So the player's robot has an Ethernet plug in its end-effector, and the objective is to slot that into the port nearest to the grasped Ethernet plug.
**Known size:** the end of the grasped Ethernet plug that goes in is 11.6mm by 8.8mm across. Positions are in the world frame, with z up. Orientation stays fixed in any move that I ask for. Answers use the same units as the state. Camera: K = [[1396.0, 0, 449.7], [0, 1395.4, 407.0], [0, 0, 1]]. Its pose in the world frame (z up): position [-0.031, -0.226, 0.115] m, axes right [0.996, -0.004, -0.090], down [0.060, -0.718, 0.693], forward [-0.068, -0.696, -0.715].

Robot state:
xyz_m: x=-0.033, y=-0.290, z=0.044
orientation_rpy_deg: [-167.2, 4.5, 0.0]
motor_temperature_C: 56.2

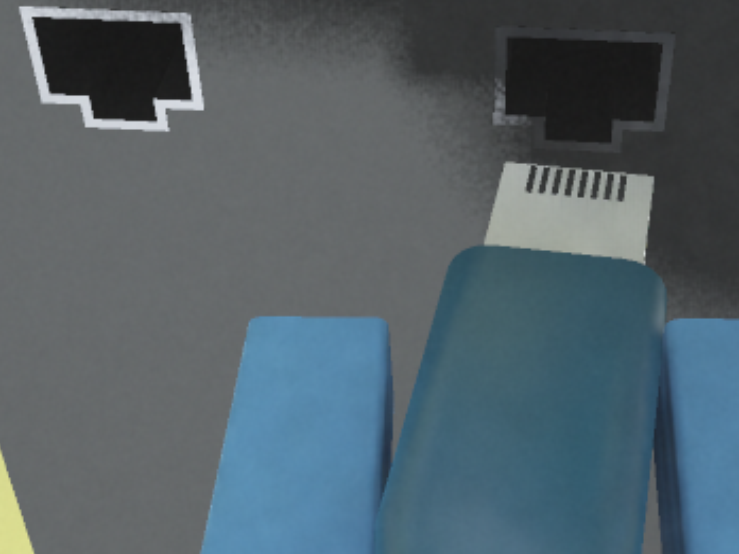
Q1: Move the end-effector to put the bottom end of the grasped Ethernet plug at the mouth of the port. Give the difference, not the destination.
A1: x=0.000, y=0.007, z=-0.006

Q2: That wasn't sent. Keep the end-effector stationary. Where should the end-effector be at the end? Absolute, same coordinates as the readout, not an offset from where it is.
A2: x=-0.033, y=-0.290, z=0.044

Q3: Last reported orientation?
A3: [-167.2, 4.5, 0.0]
